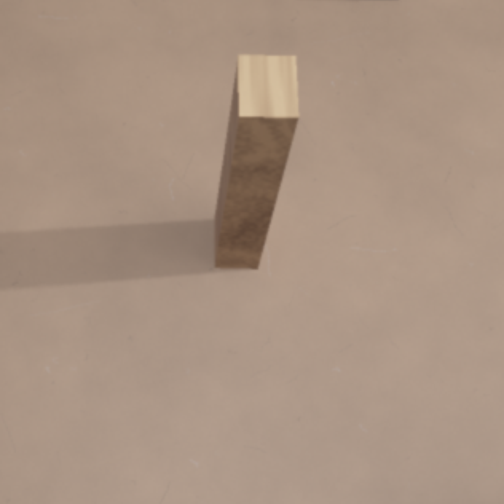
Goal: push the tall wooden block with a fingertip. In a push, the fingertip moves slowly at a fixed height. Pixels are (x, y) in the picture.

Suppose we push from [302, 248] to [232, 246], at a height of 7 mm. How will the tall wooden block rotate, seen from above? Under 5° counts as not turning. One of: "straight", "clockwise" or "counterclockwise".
clockwise
